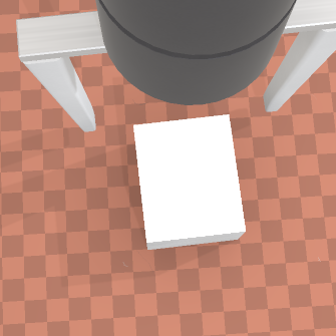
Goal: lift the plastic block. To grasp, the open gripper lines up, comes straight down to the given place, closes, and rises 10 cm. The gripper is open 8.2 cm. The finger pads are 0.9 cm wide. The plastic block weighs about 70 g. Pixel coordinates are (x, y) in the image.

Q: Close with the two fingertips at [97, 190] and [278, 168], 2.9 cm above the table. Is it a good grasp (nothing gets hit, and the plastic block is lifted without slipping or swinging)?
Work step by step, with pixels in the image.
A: Way in: clear.
The fingers overlap it by 0.5 cm from their tips.
Width at the pads: 4.3 cm
Once gripped, the pads press on it head-on.
Weight: about 70 g
Center of mass: [187, 184], 0.0 cm horizontally from the middle of where it's gripped
The pads can hold that.
Answer: Yes
